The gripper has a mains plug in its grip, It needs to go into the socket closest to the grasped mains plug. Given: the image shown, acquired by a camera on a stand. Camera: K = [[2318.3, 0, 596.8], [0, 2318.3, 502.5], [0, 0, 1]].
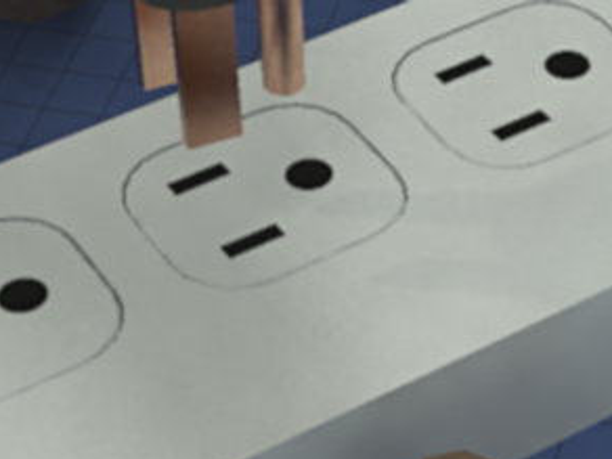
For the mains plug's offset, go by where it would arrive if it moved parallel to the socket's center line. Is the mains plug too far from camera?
No
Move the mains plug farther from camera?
Yes
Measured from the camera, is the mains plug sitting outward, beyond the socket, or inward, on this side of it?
Inward
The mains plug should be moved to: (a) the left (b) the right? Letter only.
b
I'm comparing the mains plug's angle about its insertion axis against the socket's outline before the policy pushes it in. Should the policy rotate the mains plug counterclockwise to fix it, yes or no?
Yes.
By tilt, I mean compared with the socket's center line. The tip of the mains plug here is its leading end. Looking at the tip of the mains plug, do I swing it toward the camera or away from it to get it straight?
Away
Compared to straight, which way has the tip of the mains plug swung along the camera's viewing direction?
Toward the camera
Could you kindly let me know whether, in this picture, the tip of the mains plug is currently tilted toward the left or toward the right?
The tip is tilted toward the left.
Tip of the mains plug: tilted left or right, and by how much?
Left by 2°
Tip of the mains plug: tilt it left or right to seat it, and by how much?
Right by 2°
